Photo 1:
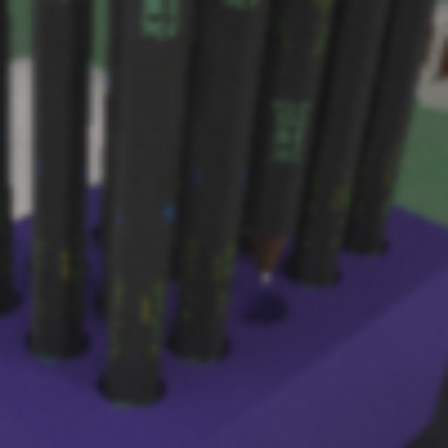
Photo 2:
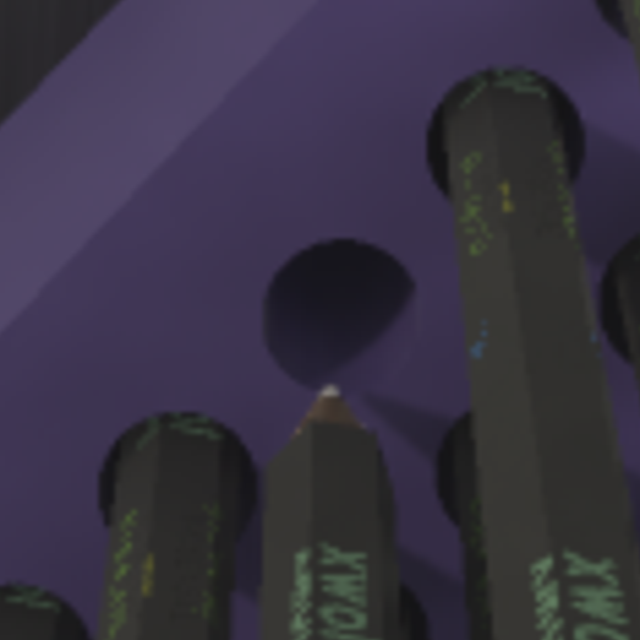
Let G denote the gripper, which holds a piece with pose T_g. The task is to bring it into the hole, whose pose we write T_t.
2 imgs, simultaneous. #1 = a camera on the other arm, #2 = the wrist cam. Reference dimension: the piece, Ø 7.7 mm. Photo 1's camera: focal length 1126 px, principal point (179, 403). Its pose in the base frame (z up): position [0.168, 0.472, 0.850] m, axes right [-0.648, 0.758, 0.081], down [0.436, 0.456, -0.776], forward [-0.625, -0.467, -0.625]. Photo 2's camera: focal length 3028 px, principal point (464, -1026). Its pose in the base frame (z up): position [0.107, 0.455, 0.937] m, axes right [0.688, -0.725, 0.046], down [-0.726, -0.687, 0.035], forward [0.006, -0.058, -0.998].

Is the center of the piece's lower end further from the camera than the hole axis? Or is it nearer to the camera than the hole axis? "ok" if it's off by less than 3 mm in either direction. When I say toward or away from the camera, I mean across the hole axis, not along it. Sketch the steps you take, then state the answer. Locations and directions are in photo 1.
Photo 1: leading end at (261, 283), hole at (258, 306)
Photo 2: leading end at (329, 392), hole at (341, 317)
Let g be the gap along the axis, d the offset away from photo 1's camera, and s the offset to the right in photo 1
s ≈ 0.0 mm
In photo 1 it looks 3.7 mm out along the axis: 0.84 g + 0.55 d = 3.7
In photo 2 it looks 4.2 mm out along the axis: 0.44 g + 0.88 d - 0.18 s = 4.2
Solving: g = 1.9 mm, d = 3.8 mm
=> further
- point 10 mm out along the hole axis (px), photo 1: (266, 252)
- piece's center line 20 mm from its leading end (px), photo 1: (278, 170)
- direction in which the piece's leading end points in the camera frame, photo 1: [-0.08, 0.78, 0.63]
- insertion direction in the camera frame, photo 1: [-0.08, 0.78, 0.63]
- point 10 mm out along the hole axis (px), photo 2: (342, 398)
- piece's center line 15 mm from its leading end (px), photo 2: (330, 524)
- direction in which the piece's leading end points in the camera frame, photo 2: [-0.05, -0.04, 1.00]
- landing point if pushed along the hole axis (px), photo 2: (329, 376)
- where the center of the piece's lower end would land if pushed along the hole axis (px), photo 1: (260, 293)
